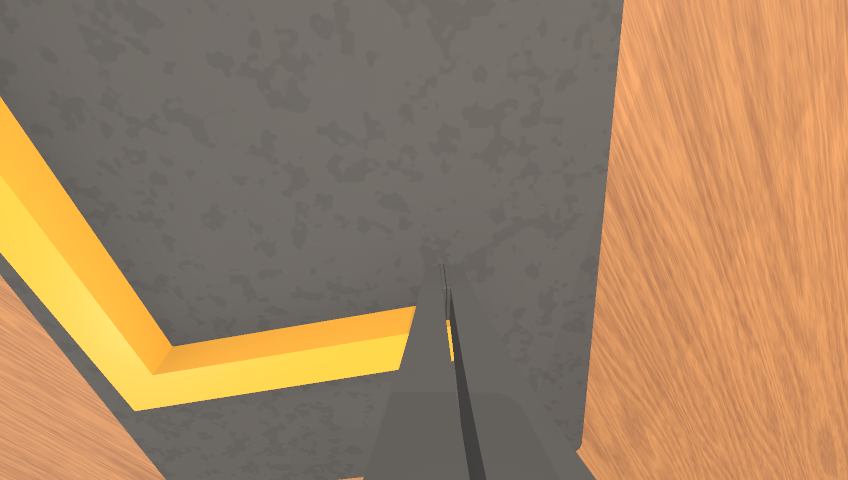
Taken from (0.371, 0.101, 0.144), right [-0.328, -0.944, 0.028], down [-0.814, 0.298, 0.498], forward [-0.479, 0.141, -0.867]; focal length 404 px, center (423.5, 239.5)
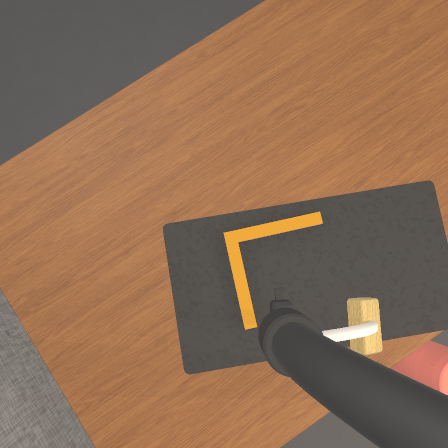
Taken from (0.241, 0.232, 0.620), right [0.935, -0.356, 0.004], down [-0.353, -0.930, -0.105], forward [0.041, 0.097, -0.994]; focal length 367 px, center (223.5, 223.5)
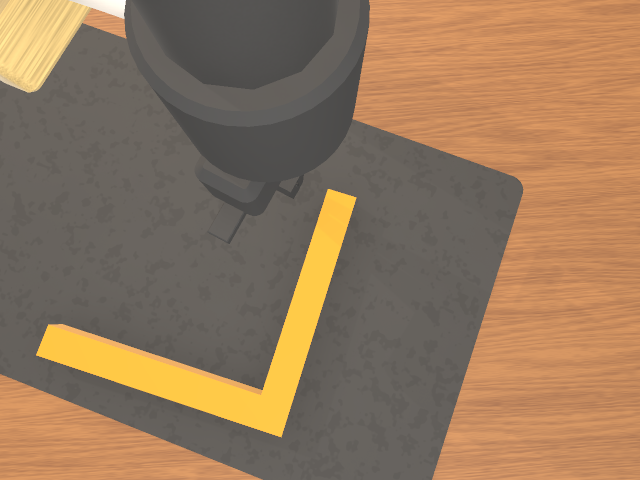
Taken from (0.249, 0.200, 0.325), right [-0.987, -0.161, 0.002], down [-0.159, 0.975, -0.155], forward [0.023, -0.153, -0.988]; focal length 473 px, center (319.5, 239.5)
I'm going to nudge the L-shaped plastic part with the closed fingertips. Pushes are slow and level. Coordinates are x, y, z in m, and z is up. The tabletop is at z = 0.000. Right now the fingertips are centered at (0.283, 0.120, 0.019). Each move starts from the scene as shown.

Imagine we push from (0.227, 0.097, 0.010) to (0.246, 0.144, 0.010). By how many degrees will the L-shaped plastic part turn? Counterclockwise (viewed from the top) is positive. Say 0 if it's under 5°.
0

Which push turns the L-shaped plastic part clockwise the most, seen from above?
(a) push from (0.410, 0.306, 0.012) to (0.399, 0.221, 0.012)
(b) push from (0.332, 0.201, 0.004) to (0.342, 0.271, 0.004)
(a)

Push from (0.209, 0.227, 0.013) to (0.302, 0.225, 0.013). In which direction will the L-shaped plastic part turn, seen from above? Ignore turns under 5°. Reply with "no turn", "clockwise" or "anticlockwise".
no turn

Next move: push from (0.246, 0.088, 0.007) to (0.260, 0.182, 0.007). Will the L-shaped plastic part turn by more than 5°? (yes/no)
yes

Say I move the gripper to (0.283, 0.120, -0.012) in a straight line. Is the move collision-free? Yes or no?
No

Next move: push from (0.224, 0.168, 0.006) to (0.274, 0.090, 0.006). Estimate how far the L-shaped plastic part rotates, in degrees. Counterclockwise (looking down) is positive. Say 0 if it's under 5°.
17

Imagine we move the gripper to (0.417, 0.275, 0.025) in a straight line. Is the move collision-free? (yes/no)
yes

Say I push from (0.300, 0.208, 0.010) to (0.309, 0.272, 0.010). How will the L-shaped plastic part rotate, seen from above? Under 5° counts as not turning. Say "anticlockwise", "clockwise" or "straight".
straight

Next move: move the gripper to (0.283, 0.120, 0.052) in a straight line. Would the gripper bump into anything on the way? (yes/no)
no
